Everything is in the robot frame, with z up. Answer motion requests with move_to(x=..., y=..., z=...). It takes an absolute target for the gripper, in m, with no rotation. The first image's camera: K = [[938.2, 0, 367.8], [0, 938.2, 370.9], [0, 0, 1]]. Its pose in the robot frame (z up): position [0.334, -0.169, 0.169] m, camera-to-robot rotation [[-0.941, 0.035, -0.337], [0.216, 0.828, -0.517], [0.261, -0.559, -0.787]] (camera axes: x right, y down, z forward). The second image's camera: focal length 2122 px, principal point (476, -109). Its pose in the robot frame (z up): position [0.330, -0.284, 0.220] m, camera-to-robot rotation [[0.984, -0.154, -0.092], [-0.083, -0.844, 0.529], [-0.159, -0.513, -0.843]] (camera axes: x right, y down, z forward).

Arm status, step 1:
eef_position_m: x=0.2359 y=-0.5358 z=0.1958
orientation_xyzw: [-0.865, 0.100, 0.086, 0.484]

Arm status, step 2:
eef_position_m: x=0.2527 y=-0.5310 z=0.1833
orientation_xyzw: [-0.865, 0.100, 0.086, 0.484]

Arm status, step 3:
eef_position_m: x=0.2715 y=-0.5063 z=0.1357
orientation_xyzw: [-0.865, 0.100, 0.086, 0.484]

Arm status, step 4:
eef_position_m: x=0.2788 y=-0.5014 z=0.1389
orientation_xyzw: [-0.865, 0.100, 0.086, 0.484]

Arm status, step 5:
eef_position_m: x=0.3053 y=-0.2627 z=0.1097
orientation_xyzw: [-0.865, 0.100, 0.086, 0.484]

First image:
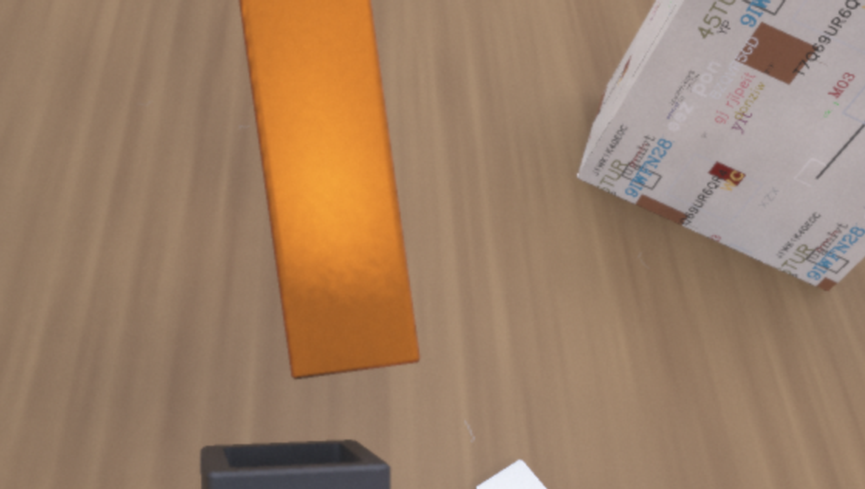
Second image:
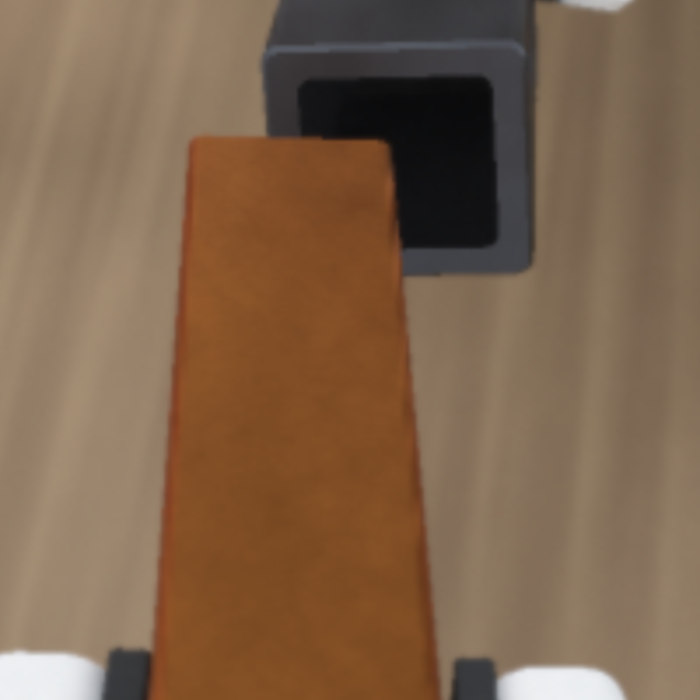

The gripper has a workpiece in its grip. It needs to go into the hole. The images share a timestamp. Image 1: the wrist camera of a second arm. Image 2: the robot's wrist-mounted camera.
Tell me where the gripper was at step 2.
x=0.2527 y=-0.5310 z=0.1833
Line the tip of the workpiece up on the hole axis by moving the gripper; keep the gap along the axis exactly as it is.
move_to(x=0.3124, y=-0.2637, z=0.1084)
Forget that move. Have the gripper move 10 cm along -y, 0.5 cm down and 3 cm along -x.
move_to(x=0.2753, y=-0.3627, z=0.1047)
